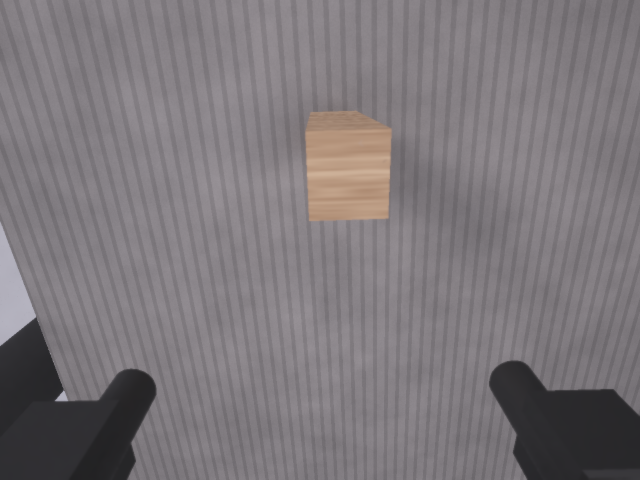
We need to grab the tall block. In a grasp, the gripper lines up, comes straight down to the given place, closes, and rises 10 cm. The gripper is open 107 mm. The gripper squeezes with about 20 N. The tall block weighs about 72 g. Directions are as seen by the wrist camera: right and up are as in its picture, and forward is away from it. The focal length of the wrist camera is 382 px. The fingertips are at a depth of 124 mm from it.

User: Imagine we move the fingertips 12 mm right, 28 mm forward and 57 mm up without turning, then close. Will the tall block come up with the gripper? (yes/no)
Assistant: yes

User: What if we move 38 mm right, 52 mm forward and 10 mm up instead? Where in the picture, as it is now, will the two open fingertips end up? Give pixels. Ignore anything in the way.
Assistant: (288, 319) and (520, 314)

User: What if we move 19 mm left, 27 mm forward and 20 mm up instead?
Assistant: (138, 307) and (409, 302)

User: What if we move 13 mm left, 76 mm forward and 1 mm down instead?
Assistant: (194, 331) and (398, 326)

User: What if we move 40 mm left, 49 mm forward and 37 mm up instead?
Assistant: (115, 260) and (352, 255)

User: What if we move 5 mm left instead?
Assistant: (142, 383) and (472, 376)

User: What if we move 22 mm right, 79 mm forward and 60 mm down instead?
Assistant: (262, 440) and (464, 436)

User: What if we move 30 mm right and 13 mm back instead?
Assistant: (241, 399) and (608, 391)

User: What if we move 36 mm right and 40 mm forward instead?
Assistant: (282, 348) and (531, 342)
